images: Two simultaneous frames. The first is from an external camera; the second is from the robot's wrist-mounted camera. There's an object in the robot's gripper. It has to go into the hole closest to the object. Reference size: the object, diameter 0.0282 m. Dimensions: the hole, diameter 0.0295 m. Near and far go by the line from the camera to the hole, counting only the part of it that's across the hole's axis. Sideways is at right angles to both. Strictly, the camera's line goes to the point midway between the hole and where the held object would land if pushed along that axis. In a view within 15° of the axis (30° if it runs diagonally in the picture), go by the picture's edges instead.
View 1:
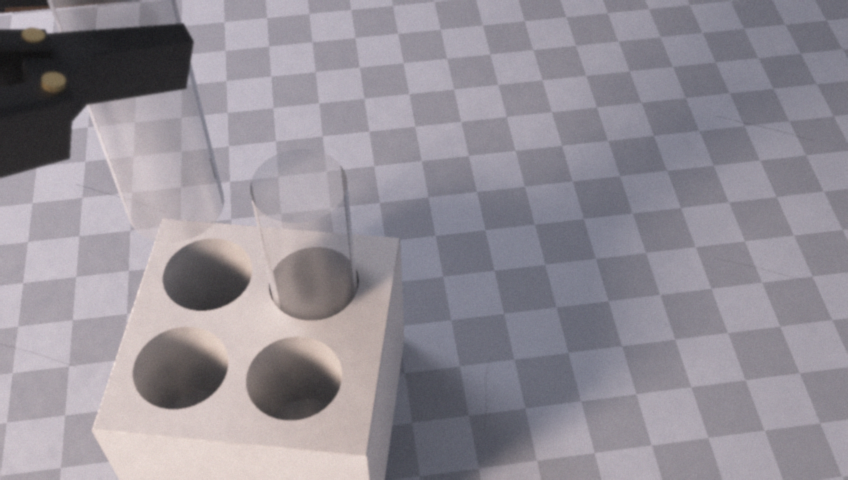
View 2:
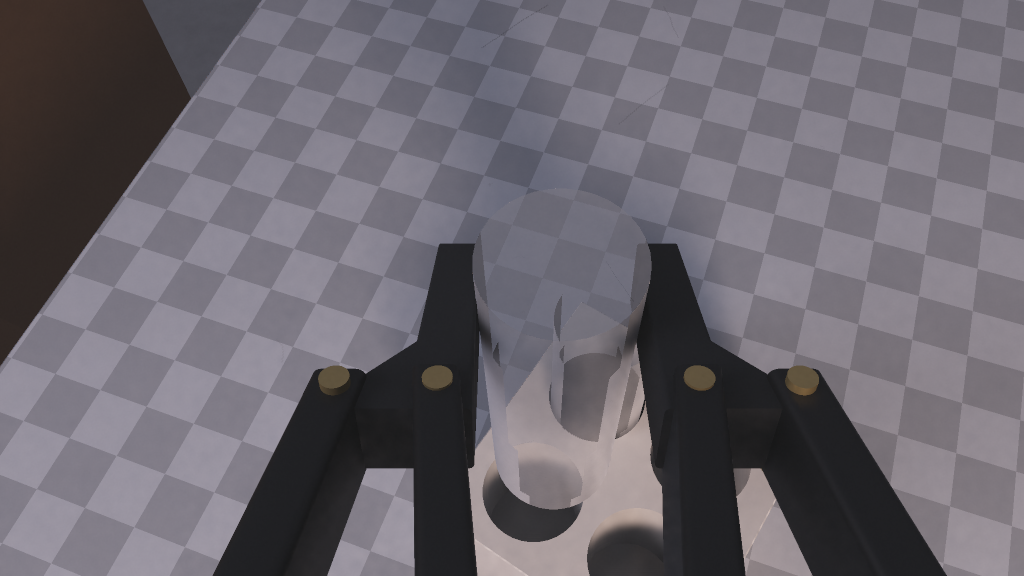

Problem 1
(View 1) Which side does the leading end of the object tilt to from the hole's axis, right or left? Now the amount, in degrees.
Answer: 0 degrees

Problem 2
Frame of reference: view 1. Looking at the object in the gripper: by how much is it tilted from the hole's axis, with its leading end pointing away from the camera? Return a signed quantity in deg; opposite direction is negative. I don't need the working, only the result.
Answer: 0

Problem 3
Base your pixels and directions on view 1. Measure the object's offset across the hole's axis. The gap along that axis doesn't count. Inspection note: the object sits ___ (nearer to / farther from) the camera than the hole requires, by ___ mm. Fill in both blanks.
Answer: Nearer to, 5 mm
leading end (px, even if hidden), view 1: (176, 206)
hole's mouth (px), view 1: (207, 273)
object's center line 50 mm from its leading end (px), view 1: (138, 83)
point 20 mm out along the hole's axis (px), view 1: (196, 236)
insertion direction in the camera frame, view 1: [0.01, 0.61, 0.79]
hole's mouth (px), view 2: (533, 490)
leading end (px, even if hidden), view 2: (552, 453)
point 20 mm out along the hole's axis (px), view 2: (532, 468)
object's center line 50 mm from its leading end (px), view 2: (556, 367)
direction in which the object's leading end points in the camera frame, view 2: [0.02, 0.50, 0.86]
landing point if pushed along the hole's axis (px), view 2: (550, 503)
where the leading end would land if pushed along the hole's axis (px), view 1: (202, 288)
